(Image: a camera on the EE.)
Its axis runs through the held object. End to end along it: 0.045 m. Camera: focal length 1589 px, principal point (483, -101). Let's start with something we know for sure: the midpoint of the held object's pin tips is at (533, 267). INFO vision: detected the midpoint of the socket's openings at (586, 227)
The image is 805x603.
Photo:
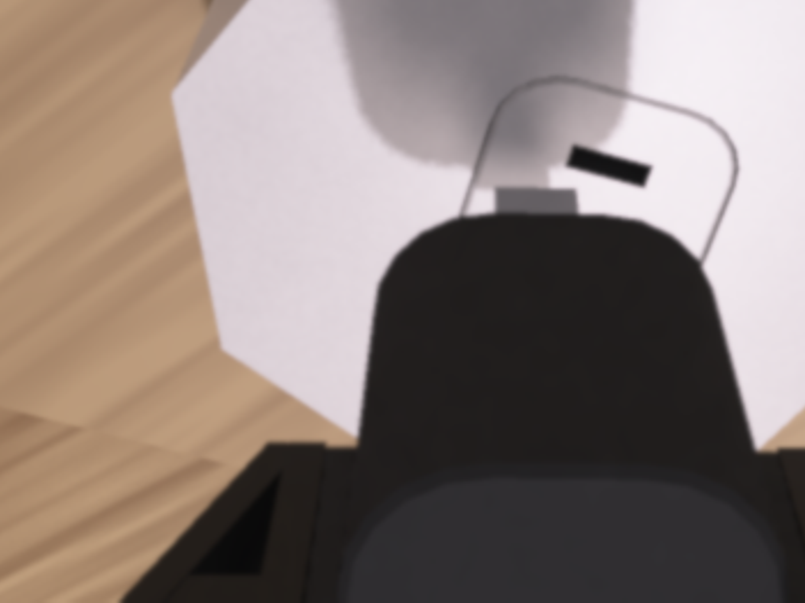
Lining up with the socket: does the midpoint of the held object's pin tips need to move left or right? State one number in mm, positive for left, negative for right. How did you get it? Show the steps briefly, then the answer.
Tip at (533, 267), socket at (586, 227)
Gap along the axis ≈ 12.9 mm
Pushed straight in, it lands at (532, 181)
Its miss has a component of 52.0 px left
Scale that way ≈ 11.63 px/mm
Offset = 52.0 / 11.63 = 4.5 mm
=> -4.5
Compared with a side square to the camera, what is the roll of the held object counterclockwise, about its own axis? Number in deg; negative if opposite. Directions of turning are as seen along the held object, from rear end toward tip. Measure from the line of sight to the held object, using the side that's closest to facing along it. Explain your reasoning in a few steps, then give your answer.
Across its tip, its midline runs from (492, 267) to (573, 268)
Square to the camera, that would run from (492, 269) to (573, 265)
So it's rolled about 4° clockwise
=> -4
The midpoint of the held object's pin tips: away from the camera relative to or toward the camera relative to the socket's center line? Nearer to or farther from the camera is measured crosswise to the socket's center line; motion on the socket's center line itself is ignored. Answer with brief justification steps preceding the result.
Tip at (533, 267), socket at (586, 227)
Gap along the axis ≈ 12.9 mm
Pushed straight in, it lands at (532, 181)
Its miss has a component of 48.0 px toward the camera
Scale that way ≈ 10.05 px/mm
Offset = 48.0 / 10.05 = 4.8 mm
=> toward
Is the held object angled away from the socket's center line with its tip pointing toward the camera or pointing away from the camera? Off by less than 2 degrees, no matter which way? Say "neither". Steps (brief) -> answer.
If it were straight, the held object would be seen about 34° from end-on
It's seen about 30° from end-on
Its rear end leans 34 - 30 = 4° toward the camera, so its tip points away from the camera
=> away
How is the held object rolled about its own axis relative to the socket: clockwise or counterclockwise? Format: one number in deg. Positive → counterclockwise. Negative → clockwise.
16
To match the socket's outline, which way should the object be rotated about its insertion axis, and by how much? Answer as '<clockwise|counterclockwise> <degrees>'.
clockwise 16
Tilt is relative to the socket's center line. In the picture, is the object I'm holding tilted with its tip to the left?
Yes
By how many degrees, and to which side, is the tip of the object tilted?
2° to the left
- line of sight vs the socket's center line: 33 degrees
